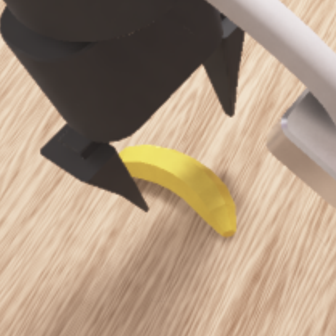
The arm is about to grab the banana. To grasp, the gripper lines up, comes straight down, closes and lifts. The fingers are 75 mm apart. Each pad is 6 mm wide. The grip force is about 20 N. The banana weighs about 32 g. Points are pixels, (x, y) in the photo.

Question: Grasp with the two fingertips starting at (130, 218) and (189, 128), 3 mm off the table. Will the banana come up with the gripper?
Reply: Yes.
